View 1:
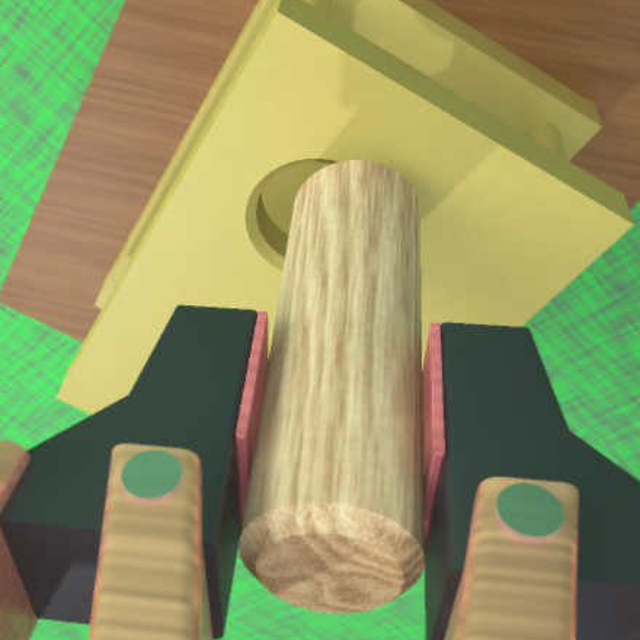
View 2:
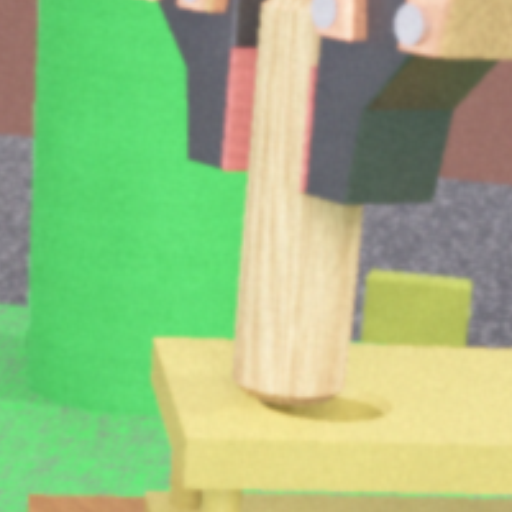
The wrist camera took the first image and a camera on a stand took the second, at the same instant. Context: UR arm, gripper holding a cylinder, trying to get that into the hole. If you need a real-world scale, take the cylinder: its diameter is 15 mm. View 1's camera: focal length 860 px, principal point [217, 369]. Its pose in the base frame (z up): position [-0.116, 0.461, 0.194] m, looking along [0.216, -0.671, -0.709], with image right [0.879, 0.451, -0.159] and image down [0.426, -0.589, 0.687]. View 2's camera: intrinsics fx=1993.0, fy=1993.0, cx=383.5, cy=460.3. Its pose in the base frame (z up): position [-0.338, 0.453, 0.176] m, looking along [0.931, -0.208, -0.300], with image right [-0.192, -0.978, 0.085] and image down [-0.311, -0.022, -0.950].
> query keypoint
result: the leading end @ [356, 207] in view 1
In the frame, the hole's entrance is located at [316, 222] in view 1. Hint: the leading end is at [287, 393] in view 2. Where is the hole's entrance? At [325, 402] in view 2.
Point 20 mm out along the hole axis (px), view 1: [301, 327]
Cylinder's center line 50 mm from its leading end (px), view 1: [329, 562]
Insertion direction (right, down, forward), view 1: [0.16, -0.69, 0.71]
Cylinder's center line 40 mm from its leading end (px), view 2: [315, 88]
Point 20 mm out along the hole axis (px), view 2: [337, 252]
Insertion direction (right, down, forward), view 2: [-0.08, 0.95, 0.30]
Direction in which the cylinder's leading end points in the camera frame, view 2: [-0.10, 0.95, 0.28]
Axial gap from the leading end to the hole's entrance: 0 mm
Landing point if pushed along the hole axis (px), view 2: [287, 395]
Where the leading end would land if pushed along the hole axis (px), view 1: [356, 205]
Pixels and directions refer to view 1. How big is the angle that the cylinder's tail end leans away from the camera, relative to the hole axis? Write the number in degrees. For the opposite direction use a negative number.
1
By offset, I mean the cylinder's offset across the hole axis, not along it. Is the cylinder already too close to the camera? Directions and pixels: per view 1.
Yes
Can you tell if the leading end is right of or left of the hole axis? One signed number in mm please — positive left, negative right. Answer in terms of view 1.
-5
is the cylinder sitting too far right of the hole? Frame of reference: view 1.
yes
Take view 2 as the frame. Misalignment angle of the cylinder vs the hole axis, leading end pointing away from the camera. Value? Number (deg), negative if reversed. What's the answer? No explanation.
-1
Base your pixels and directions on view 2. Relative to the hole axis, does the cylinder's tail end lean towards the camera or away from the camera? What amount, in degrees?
Away, 1°
